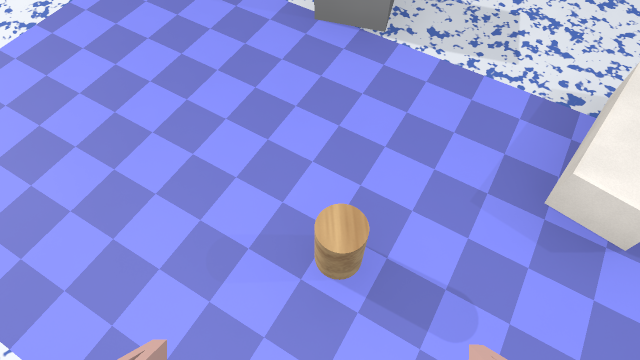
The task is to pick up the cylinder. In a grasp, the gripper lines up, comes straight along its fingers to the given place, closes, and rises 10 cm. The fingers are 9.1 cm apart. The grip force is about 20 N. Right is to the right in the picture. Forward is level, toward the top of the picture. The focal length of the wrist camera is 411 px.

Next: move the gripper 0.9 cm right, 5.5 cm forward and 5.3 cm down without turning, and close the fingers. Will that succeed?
Yes.

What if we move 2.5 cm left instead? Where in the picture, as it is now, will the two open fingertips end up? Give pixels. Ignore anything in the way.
[83, 354] and [385, 359]

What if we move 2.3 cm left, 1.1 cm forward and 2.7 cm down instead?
[133, 336] and [379, 340]
